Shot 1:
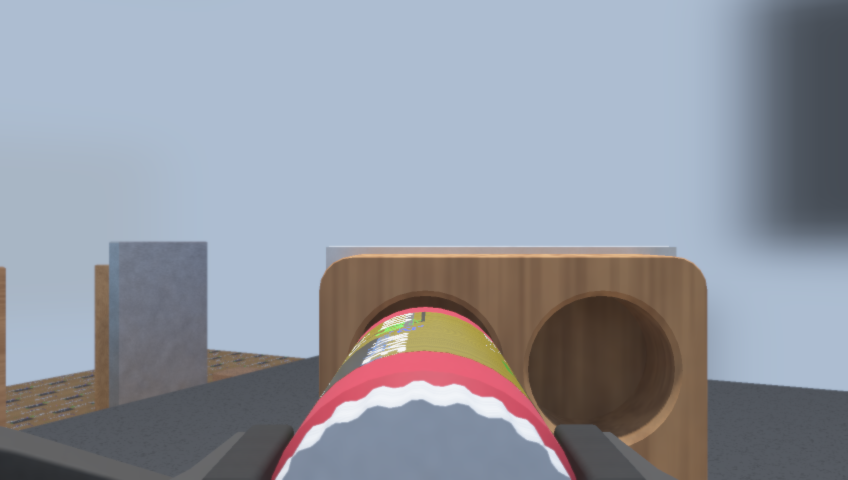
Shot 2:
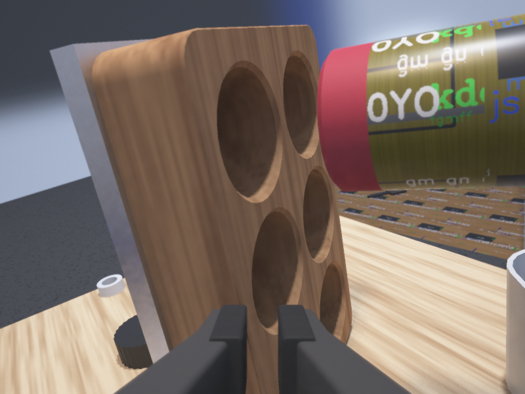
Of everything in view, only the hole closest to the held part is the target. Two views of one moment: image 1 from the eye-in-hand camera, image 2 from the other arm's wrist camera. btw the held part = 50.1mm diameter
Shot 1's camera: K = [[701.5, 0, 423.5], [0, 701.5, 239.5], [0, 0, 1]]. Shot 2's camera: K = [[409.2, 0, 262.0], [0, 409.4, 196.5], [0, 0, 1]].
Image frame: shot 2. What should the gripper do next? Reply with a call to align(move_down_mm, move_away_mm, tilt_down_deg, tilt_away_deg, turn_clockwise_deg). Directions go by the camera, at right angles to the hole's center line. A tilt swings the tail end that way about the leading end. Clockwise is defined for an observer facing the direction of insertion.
align(0.6, 0.1, 0, 0, 0)
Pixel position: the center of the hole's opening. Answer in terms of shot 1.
[425, 370]
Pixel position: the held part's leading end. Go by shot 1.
[425, 389]
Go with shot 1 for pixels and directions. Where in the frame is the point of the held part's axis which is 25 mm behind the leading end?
[425, 409]
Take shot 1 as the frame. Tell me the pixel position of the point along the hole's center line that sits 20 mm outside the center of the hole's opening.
[425, 381]
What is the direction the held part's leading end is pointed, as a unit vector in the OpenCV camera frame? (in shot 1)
[0.00, 0.00, 1.00]
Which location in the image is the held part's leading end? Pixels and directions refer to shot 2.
[337, 122]
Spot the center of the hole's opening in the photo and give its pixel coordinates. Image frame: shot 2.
[254, 133]
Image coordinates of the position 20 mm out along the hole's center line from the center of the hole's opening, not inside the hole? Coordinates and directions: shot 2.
[301, 128]
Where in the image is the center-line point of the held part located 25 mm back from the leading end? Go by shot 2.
[410, 115]
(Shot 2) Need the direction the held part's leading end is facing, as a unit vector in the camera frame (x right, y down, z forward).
[-0.90, 0.02, 0.44]
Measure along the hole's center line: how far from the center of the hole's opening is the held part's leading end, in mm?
34.0 mm
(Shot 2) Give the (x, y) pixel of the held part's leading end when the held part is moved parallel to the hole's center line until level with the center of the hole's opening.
[254, 131]
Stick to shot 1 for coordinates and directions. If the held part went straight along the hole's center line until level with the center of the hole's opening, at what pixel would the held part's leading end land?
[425, 368]
